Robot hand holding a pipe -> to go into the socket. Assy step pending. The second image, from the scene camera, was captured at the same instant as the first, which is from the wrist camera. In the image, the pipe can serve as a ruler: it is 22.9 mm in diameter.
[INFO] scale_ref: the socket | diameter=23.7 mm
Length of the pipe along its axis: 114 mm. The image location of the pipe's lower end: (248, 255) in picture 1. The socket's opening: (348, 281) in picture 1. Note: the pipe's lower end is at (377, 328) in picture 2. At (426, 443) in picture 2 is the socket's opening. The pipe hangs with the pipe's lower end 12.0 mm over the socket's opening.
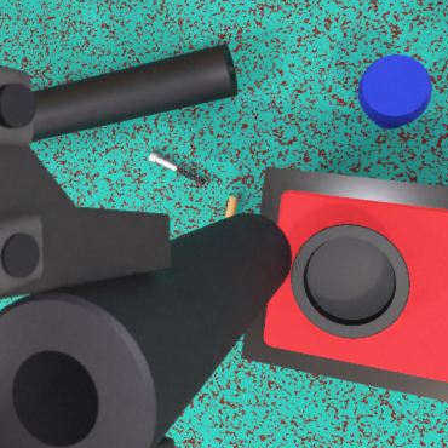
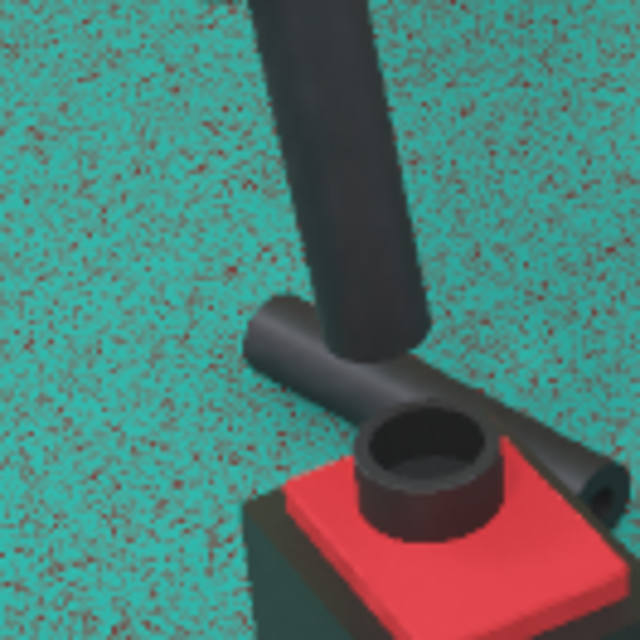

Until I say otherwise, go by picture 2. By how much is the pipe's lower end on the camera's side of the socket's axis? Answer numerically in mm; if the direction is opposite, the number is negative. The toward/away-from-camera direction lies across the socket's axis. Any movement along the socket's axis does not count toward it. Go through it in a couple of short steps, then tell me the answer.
Tip at (377, 328), socket at (426, 443)
Gap along the axis ≈ 12.0 mm
Pushed straight in, it lands at (381, 374)
Its miss has a component of 71.9 px away from the camera
Scale that way ≈ 2.94 px/mm
Offset = 71.9 / 2.94 = 24.5 mm
Answer: -24.5
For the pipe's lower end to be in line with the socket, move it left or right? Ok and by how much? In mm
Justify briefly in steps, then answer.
Tip at (377, 328), socket at (426, 443)
Gap along the axis ≈ 12.0 mm
Pushed straight in, it lands at (381, 374)
Its miss has a component of 39.8 px left
Scale that way ≈ 4.84 px/mm
Offset = 39.8 / 4.84 = 8.2 mm
Answer: Right, 8.2 mm
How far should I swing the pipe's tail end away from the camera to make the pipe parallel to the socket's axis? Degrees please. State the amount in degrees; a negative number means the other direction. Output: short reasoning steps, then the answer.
If it were straight, the pipe would be seen about 54° from end-on
It's seen about 52° from end-on
Its tail end leans 54 - 52 = 2° toward the camera, so its tip points away from the camera
Answer: 2
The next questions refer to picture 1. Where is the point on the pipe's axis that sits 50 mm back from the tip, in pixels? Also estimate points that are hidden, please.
(200, 290)
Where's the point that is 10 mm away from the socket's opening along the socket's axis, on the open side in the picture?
(347, 283)
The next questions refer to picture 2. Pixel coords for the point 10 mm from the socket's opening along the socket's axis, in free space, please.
(423, 404)
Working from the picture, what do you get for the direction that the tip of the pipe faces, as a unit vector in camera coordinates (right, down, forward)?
[0.12, 0.78, 0.62]
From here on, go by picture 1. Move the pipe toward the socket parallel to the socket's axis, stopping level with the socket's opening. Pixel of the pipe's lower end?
(254, 254)
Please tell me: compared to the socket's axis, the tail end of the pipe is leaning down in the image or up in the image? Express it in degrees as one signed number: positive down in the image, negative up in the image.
6
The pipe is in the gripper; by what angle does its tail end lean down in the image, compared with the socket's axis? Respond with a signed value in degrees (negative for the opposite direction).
6
